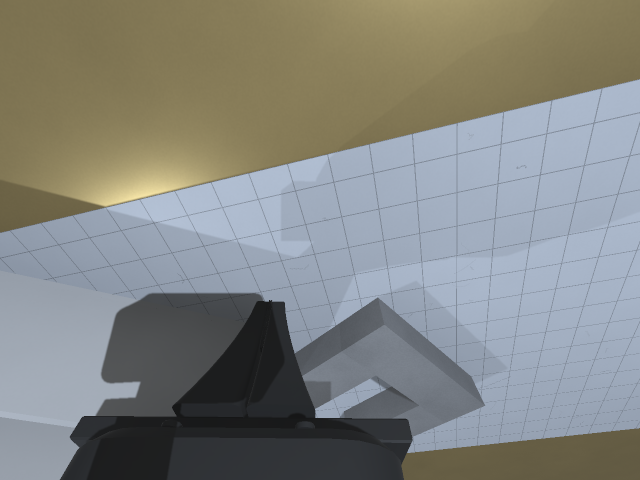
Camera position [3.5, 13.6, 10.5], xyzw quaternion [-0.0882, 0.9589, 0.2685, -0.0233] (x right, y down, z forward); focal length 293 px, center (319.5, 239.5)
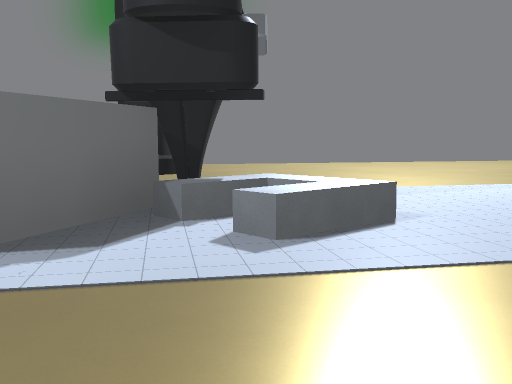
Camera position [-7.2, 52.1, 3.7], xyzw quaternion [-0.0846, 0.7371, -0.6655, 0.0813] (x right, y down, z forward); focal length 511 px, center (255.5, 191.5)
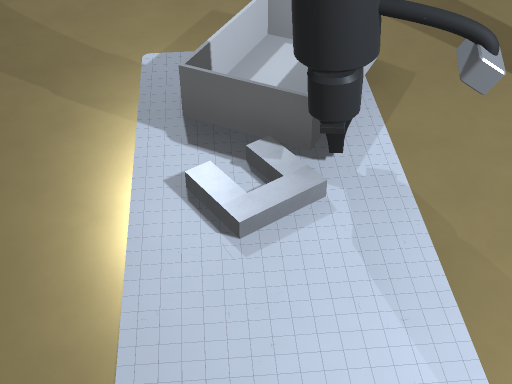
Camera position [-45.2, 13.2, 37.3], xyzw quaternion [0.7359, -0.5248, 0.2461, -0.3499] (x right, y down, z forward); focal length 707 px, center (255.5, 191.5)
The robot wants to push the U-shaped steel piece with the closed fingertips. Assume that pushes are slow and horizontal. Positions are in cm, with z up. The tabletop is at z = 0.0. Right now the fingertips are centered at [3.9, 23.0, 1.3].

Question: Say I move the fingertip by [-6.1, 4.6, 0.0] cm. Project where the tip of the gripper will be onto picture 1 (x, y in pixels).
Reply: [377, 387]

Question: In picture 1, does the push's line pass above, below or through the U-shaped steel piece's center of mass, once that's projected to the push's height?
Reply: Through it

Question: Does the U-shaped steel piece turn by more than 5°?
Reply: No
